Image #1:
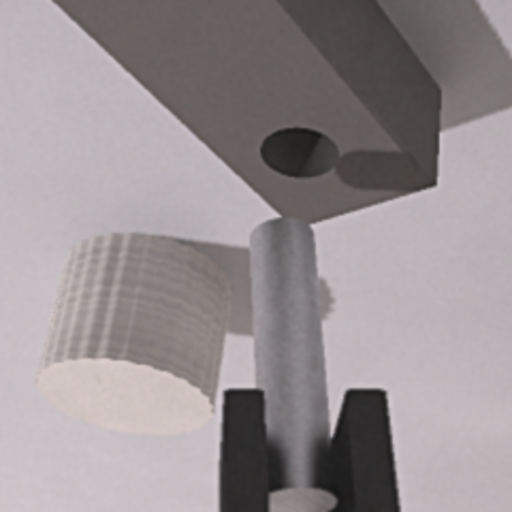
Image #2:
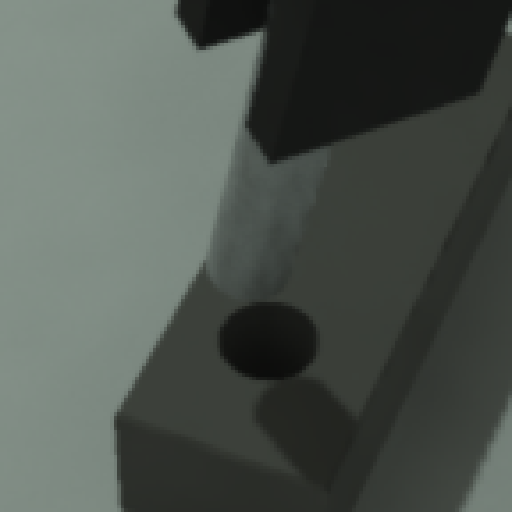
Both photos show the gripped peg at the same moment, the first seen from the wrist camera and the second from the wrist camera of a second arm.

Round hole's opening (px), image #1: (299, 153)
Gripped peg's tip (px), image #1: (282, 238)
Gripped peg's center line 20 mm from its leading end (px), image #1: (289, 366)
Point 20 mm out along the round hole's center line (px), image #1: (283, 277)
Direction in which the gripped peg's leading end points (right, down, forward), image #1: [0.00, -0.86, 0.51]
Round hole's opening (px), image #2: (268, 340)
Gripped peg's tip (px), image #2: (248, 265)
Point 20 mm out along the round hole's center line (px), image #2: (275, 212)
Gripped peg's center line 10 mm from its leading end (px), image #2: (266, 204)
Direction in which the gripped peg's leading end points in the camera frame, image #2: [-0.10, 0.44, 0.89]
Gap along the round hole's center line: 13 mm
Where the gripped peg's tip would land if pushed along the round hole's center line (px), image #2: (245, 343)
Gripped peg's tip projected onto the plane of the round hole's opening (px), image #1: (291, 163)

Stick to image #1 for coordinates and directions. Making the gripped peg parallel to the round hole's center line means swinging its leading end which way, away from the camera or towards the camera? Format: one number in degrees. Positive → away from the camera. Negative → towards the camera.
-5

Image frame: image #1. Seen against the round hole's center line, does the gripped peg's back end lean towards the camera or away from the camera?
Towards

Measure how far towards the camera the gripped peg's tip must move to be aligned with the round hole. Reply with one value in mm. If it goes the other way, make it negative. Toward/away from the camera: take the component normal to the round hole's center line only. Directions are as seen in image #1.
2

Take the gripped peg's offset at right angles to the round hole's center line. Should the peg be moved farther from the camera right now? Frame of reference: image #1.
No
